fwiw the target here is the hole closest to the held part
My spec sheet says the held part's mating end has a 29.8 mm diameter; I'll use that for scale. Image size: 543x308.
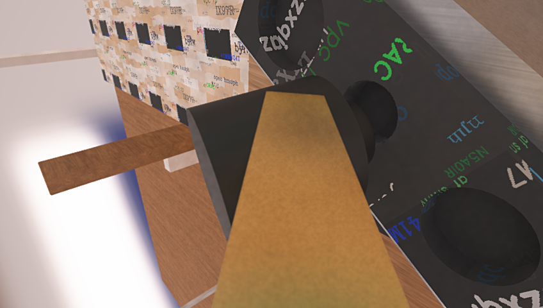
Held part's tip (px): [353, 133]
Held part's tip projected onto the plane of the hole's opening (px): [376, 123]

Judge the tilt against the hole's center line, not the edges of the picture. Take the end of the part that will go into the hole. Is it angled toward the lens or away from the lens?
Toward the lens

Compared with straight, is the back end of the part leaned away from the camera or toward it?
Away from the camera
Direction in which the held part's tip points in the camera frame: [0.91, -0.30, 0.28]

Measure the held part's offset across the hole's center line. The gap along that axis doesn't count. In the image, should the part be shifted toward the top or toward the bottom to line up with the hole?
Toward the top

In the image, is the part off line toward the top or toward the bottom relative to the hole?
Toward the bottom
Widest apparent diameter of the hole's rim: 64 px
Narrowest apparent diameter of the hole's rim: 54 px
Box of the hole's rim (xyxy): [341, 81, 396, 144]
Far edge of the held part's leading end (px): [338, 139]

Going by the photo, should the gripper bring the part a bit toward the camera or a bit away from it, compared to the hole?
A bit away from the camera, 3 mm.

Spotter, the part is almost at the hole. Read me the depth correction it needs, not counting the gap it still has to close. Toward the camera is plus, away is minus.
-3 mm

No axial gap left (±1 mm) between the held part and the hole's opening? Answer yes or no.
No
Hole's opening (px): [366, 113]
